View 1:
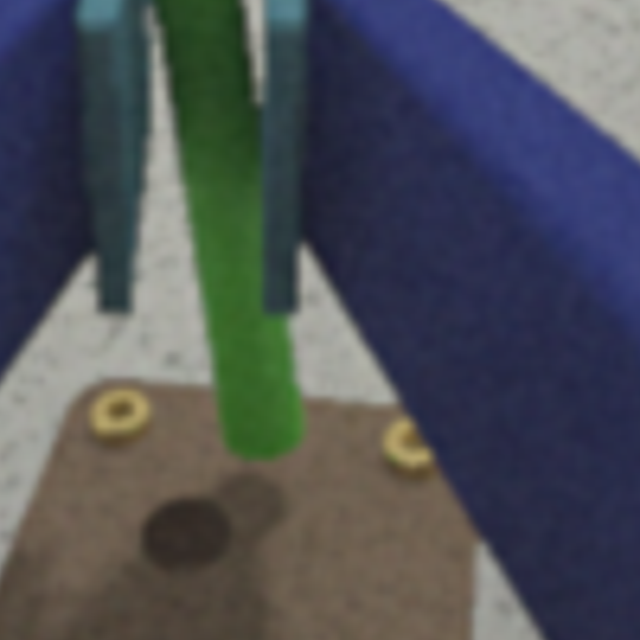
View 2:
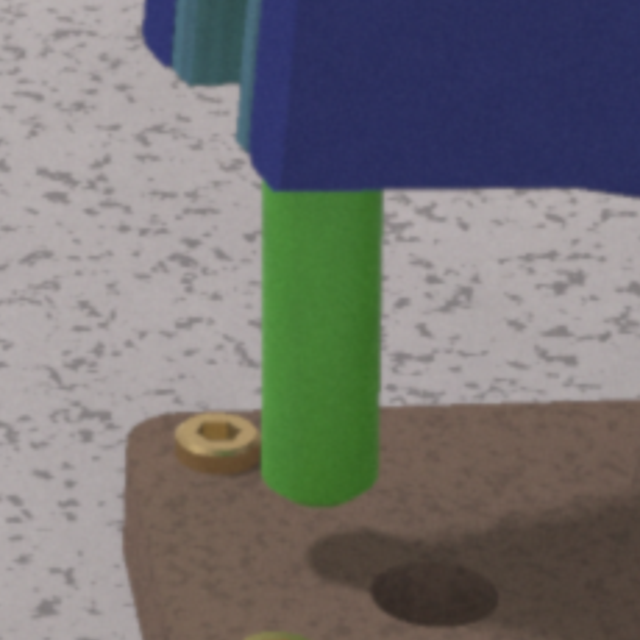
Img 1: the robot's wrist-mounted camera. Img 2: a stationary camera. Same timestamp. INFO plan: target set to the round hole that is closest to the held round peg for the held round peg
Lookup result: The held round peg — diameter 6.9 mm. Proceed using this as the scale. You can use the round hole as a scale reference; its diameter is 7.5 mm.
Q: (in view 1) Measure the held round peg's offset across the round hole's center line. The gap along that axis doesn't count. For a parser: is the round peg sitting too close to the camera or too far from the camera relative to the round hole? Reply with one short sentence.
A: It is too far from the camera.
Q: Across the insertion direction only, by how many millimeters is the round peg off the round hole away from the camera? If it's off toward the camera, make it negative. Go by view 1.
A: +4.4 mm
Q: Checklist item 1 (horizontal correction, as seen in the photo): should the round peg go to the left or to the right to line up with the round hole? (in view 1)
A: Left
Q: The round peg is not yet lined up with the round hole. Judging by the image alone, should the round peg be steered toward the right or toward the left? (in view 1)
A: Toward the left
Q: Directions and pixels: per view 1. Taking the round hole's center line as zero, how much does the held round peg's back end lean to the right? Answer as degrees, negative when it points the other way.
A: -3
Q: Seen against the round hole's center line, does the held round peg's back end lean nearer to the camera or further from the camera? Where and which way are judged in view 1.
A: Further
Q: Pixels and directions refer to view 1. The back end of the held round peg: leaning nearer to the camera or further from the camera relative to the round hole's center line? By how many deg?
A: 4 degrees further
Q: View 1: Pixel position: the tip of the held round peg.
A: [264, 440]
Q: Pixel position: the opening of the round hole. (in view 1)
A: [186, 533]
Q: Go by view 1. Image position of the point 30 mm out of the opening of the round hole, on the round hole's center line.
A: [154, 231]
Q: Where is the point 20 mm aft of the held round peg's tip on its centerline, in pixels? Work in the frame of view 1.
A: [234, 235]
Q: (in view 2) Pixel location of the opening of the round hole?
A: [434, 594]
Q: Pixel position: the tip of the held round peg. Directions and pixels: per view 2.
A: [319, 485]
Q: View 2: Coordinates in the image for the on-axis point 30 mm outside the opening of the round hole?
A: [467, 131]
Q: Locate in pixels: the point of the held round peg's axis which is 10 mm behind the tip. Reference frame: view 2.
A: [321, 342]
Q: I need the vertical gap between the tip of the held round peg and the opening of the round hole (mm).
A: 4.4
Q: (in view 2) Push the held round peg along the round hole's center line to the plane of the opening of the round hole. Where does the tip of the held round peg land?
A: [316, 549]
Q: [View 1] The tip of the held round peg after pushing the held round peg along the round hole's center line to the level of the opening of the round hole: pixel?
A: [267, 480]
